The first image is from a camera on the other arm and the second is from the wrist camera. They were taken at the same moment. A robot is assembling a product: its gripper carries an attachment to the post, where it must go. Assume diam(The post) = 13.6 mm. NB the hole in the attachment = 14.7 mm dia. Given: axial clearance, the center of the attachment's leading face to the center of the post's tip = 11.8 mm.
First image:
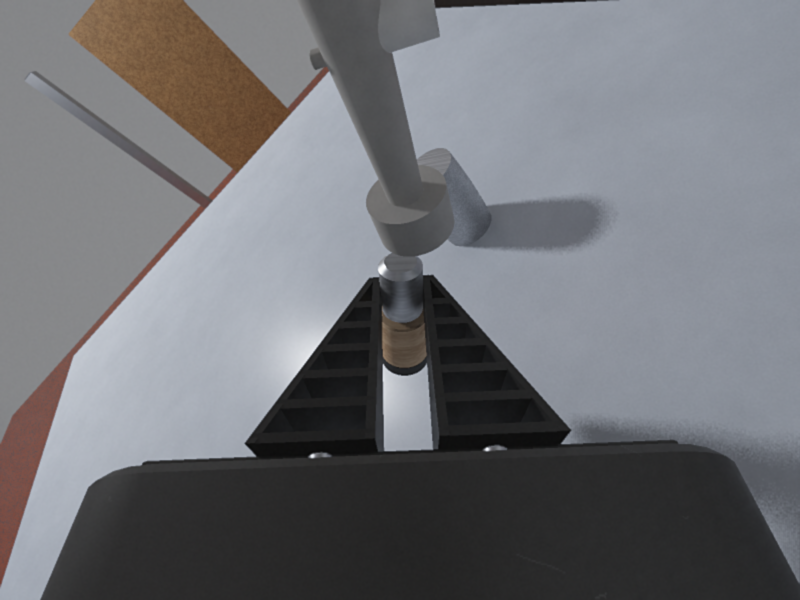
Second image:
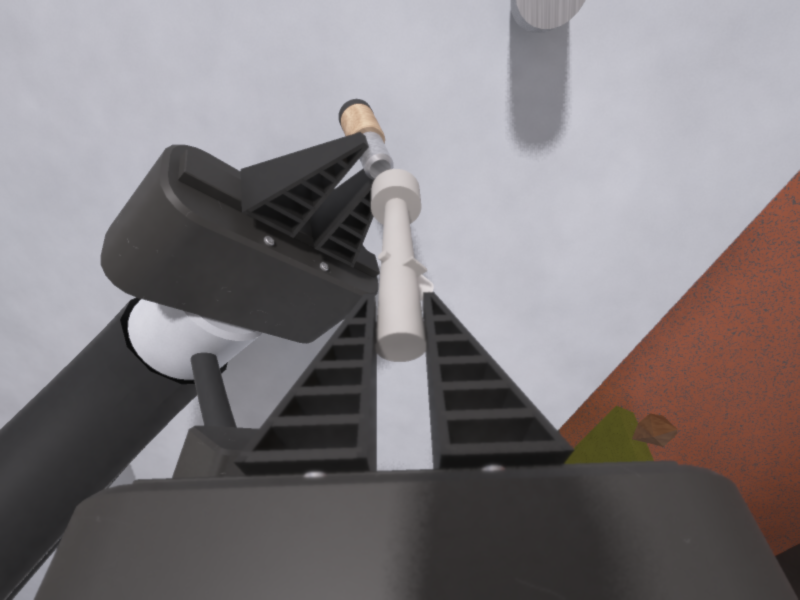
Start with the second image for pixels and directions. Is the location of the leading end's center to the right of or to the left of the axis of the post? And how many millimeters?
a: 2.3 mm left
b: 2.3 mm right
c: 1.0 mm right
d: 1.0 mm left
b
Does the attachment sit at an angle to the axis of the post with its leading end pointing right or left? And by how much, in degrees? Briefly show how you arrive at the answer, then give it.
Leading end at (395, 190)
50 mm back along its center line: (398, 269)
If it were straight, that would be at (434, 272)
The difference has a component of 31.7 px left
At about 2.76 px/mm, that's 31.7 / 2.76 = 11.5 mm
Its back end leans asin(11.5 / 50) = 13° that way, so its leading end points right
Answer: Right, 13 deg
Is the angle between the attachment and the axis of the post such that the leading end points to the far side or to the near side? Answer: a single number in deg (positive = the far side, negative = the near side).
9
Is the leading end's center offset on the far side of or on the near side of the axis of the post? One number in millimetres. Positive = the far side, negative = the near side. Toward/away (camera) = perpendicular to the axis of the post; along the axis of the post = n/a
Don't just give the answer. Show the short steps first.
The second image: leading end at (395, 190), post at (380, 169)
The first image: leading end at (416, 227), post at (400, 261)
Let g be the gap along the axis, d the offset away from the second image's camera, and s the offset to the right in the second image
s ≈ 2.3 mm
In the second image it looks 10.7 mm out along the axis: 0.6 g + 0.8 d - 0.01 s = 10.7
In the first image it looks 9.2 mm out along the axis: 0.76 g - 0.25 d + 0.61 s = 9.2
Solving: g = 11.8 mm, d = 4.6 mm
Answer: 4.6
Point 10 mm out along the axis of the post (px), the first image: (399, 234)
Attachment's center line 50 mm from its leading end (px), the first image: (353, 38)
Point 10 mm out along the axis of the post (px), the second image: (386, 182)
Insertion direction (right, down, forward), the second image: [-0.29, -0.76, 0.58]
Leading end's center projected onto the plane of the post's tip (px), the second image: (388, 174)
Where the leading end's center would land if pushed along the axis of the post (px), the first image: (417, 259)
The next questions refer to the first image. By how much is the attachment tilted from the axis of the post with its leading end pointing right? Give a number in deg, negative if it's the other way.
13
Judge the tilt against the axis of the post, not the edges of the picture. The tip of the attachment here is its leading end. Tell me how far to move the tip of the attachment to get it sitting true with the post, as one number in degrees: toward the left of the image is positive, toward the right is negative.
13°
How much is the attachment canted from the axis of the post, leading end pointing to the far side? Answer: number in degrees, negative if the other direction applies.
9
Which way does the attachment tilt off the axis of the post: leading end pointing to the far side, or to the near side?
Far side
